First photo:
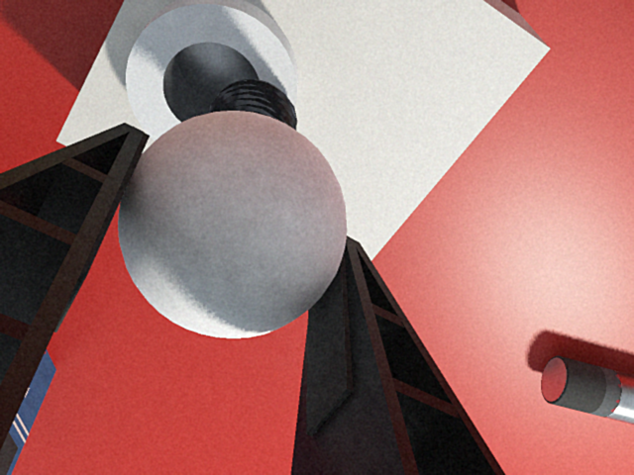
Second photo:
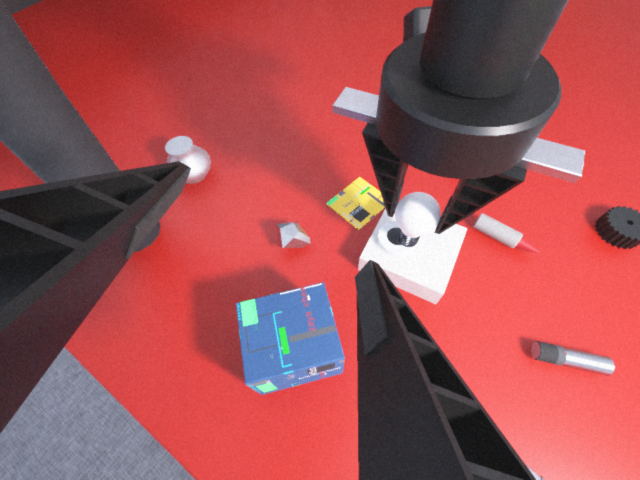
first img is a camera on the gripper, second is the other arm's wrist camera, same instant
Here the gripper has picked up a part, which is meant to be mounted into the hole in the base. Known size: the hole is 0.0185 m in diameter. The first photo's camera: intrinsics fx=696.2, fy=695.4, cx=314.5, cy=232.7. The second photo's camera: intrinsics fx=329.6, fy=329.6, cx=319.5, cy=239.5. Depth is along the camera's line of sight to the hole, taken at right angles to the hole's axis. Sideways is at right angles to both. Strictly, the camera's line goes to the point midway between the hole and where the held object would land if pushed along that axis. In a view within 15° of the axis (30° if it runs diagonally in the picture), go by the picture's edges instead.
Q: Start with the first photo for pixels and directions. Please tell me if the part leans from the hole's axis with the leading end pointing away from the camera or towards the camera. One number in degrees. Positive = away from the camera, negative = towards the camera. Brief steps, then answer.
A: Leading end at [253, 118]
50 mm back along its center line: [225, 278]
If it were straight, that would be at [226, 276]
The difference has a component of 2.8 px away from the camera
At about 6.11 px/mm, that's 2.8 / 6.11 = 0.5 mm
Its back end leans asin(0.5 / 50) = 1° that way, so its leading end points towards the camera
Final answer: -1
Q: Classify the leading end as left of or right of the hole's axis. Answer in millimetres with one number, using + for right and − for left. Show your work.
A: Leading end at [253, 118], hole at [212, 90]
Gap along the axis ≈ 1.7 mm
Pushed straight in, it lands at [253, 115]
Its miss has a component of 46.6 px right
Scale that way ≈ 5.31 px/mm
Offset = 46.6 / 5.31 = 8.8 mm
Final answer: 8.8
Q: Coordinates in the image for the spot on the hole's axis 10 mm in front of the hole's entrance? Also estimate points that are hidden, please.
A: [205, 111]
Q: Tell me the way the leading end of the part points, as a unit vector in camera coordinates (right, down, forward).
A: [0.00, -0.56, 0.83]
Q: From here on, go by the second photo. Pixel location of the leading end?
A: [408, 239]
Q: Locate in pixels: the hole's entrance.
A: [397, 236]
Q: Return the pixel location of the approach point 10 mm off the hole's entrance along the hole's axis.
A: [399, 229]
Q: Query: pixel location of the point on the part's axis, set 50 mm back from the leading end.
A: [421, 203]
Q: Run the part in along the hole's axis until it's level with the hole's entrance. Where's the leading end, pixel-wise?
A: [407, 240]
